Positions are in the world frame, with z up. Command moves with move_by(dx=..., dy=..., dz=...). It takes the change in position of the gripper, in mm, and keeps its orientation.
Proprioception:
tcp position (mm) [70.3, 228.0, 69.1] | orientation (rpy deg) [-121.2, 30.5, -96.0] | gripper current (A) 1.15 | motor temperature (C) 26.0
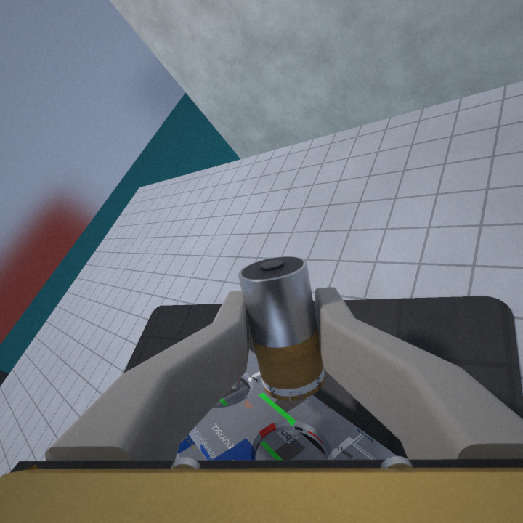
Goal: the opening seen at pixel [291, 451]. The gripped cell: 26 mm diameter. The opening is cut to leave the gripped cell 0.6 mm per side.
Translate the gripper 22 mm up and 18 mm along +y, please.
move_by(dx=0.0, dy=18.0, dz=22.0)
